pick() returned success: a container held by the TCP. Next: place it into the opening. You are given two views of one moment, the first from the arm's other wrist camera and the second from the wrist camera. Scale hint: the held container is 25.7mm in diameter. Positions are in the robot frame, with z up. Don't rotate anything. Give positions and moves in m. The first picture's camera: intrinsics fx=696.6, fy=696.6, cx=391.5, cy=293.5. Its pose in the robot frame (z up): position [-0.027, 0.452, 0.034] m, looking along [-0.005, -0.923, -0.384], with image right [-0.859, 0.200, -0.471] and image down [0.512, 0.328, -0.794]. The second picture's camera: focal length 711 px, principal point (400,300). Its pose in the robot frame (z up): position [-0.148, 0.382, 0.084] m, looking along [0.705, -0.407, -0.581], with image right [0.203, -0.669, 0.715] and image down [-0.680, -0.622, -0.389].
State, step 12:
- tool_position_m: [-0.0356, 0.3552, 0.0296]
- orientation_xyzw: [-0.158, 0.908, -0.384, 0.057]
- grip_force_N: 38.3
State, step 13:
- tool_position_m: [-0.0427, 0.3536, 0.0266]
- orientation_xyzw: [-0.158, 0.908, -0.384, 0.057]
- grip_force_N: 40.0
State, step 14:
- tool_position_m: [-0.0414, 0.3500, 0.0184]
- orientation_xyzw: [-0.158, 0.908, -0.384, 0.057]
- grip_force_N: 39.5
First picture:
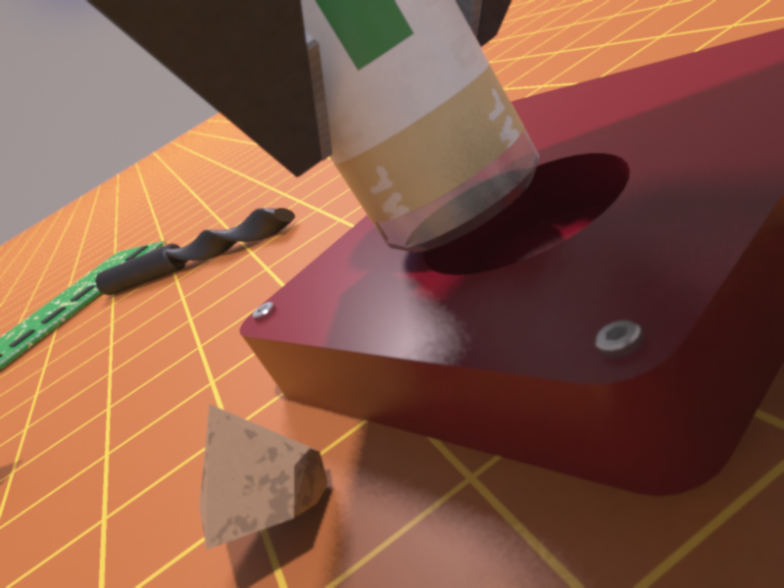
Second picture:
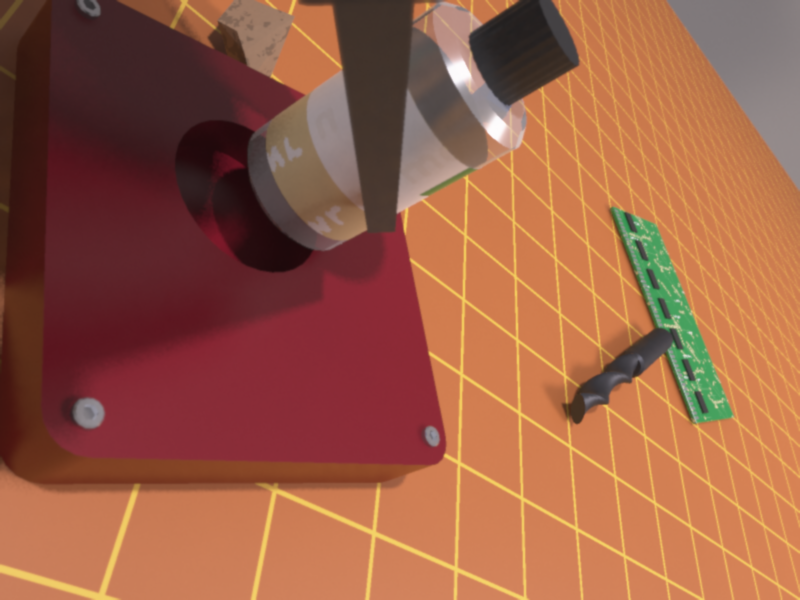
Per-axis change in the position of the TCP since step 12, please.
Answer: [-0.0058, -0.0052, -0.0112]
